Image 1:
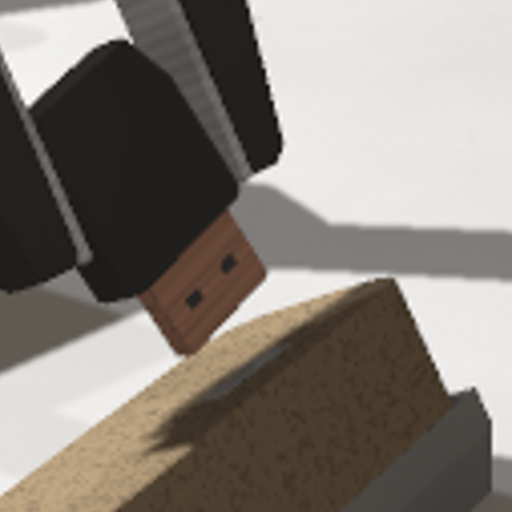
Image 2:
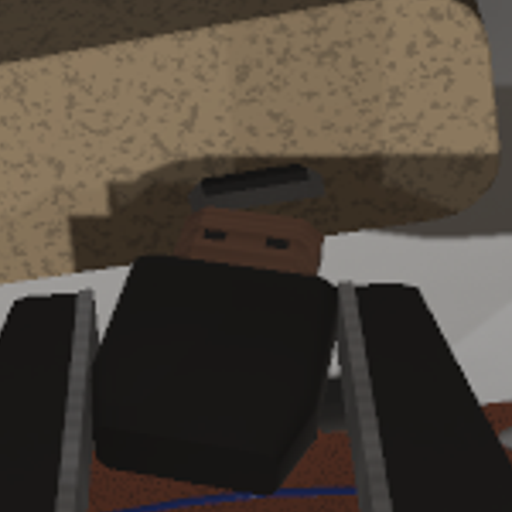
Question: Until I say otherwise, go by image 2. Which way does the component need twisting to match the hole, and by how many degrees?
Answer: Counterclockwise, 11°
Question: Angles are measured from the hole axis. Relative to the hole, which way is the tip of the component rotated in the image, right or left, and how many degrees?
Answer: Right, 12 degrees
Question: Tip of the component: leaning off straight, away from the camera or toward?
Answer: Toward
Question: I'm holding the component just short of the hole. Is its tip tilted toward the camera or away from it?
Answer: Toward the camera.
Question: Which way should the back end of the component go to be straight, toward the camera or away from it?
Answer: Toward the camera, by 3°.
